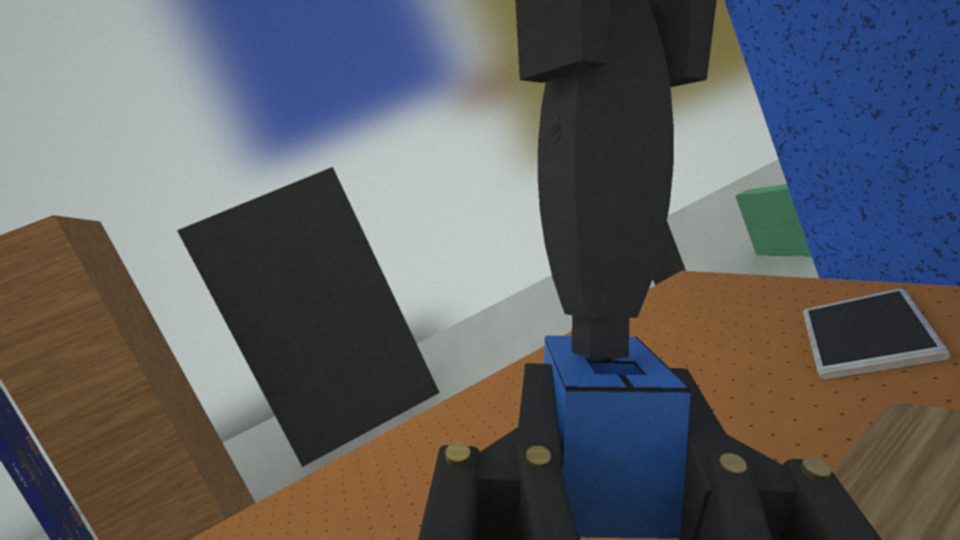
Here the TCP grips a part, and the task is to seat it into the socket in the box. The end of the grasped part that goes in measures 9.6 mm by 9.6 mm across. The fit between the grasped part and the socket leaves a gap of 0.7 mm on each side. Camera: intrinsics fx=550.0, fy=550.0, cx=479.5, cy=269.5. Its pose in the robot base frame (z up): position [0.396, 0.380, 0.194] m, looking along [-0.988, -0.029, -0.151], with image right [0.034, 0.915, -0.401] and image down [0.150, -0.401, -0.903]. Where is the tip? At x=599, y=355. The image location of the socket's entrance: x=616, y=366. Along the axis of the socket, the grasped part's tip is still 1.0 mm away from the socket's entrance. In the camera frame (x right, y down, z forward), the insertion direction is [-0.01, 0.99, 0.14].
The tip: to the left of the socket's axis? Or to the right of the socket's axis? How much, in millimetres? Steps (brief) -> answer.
Tip at x=599, y=355, socket at x=616, y=366
Gap along the axis ≈ 1.0 mm
Pushed straight in, it lands at x=599, y=359
Its miss has a component of 17.4 px left
Scale that way ≈ 4.55 px/mm
Offset = 17.4 / 4.55 = 3.8 mm
Answer: 3.8 mm left
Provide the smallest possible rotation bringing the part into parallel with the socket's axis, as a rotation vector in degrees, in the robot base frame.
[1, 8, -3]
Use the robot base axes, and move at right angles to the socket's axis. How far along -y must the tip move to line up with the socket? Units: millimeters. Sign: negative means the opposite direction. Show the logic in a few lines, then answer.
Move right ≈ 3.8 mm, along [0.27, 0.88, -0.39]
Move to the far side ≈ -3.9 mm, along [-0.96, 0.24, -0.12]
y: 3.8 × 0.88 + -3.9 × 0.24 = 2.4 mm
Answer: -2.4
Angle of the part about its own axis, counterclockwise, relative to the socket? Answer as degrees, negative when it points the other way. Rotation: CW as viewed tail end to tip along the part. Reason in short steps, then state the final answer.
Across its tip, its midline runs from x=581, y=356 to x=617, y=354
Matched to the socket, that would run from x=579, y=355 to x=619, y=355
So it's rolled about 16° counterclockwise
Answer: 16
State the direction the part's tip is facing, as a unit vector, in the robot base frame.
[0.15, -0.41, -0.90]
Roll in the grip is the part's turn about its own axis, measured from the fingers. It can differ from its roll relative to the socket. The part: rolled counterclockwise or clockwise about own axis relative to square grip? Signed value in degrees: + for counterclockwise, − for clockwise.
-13
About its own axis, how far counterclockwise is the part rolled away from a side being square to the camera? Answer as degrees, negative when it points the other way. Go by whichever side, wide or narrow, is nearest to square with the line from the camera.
28
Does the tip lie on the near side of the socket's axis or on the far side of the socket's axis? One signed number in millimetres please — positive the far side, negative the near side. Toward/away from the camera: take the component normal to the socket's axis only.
3.9
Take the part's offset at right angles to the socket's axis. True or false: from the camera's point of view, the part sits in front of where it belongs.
False
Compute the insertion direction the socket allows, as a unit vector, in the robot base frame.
[0.01, -0.41, -0.91]
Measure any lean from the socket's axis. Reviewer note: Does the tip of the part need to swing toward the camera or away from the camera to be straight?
The tip needs to swing 8° away from the camera.
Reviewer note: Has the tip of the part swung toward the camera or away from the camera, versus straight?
The tip has swung 8° toward the camera.
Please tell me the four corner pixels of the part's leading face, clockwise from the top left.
x=572, y=353, x=607, y=352, x=627, y=357, x=590, y=359
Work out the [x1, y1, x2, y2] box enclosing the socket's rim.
[587, 358, 648, 374]
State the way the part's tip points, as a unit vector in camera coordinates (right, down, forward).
[-0.01, 1.00, -0.01]
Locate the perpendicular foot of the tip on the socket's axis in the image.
x=616, y=361
